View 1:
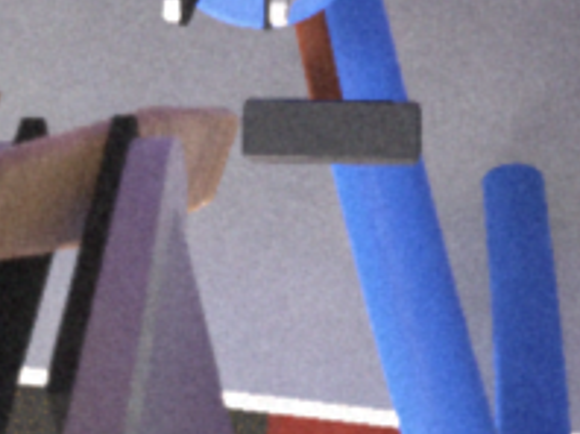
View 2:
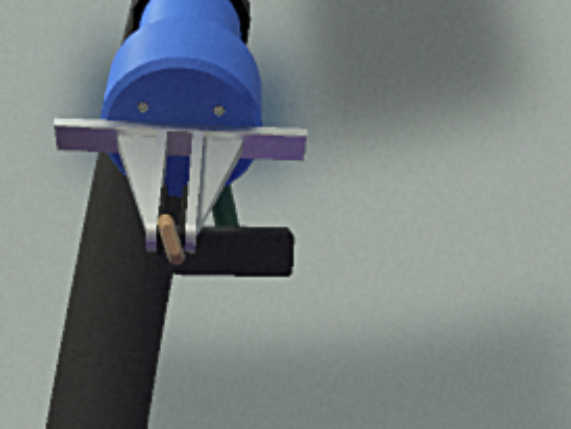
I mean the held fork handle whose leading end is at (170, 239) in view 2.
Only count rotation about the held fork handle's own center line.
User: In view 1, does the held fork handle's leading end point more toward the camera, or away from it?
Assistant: away
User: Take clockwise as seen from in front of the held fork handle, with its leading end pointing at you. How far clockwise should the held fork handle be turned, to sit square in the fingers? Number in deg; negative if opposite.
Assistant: 20
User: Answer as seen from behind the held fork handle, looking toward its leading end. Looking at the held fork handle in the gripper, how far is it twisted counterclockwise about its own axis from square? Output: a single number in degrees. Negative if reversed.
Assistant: -20
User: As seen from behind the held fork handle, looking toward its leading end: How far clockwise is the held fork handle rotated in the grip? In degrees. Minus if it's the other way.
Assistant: 20
